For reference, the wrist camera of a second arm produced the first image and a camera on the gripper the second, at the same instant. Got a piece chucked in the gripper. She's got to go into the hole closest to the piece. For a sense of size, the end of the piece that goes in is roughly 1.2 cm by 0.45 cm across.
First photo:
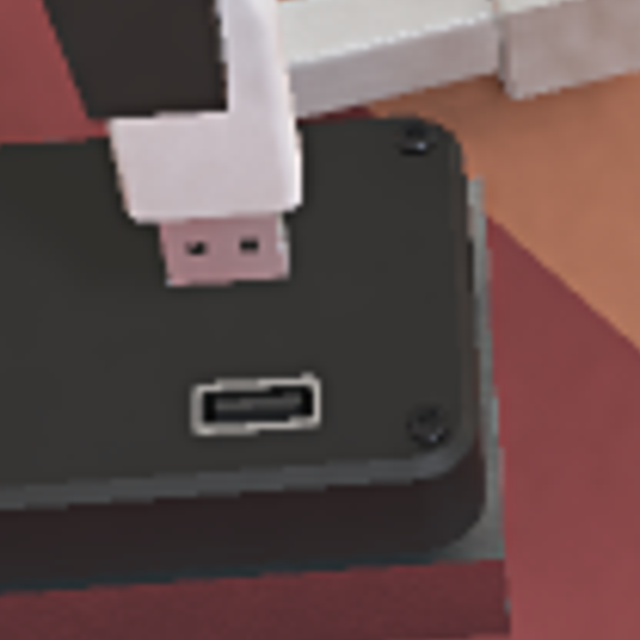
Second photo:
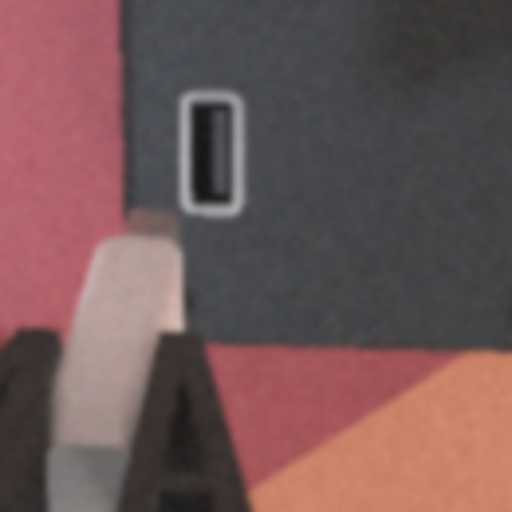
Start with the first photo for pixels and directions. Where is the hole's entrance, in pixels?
(256, 405)
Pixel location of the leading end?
(229, 265)
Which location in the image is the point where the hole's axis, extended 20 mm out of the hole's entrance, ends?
(235, 293)
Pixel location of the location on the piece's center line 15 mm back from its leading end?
(211, 170)
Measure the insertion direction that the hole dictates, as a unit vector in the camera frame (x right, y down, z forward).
[0.04, 0.62, 0.79]
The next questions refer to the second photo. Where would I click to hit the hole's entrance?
(211, 154)
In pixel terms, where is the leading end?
(155, 267)
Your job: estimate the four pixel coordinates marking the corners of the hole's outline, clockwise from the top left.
(189, 100), (233, 101), (233, 206), (190, 205)
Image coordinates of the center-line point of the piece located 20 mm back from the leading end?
(130, 368)
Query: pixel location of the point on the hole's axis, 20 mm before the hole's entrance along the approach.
(196, 227)
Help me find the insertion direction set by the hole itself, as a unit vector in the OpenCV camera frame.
[0.02, -0.40, 0.92]
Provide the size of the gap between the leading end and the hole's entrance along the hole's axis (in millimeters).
28.9
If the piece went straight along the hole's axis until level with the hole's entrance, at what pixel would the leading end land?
(182, 157)
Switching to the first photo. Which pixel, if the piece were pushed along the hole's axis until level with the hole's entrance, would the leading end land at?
(260, 429)
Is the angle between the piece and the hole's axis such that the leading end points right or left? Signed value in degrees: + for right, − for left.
0
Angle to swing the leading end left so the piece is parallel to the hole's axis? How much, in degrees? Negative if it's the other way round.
0
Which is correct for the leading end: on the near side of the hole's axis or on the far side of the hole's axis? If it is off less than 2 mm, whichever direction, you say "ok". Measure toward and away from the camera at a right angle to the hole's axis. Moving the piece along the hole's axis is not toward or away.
near side
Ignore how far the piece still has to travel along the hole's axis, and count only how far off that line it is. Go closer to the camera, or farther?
Farther.
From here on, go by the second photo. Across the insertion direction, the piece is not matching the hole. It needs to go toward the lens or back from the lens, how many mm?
Toward the lens, 1.1 mm.
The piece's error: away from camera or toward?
Away from the camera.
